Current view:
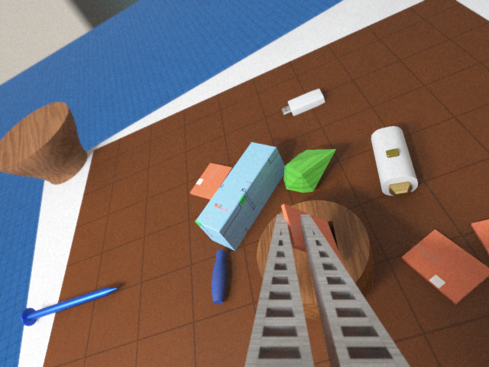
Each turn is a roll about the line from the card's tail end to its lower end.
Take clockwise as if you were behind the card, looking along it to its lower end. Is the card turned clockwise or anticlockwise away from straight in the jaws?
anticlockwise
